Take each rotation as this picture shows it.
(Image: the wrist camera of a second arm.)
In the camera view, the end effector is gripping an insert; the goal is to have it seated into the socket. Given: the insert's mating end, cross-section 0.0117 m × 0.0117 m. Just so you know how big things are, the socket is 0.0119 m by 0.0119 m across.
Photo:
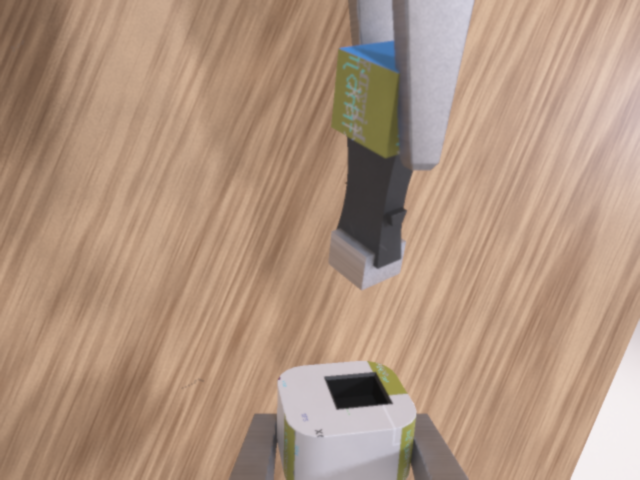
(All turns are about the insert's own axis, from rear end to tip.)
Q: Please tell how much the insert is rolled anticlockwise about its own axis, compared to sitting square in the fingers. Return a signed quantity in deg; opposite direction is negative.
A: +26
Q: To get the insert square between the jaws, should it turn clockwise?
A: Yes
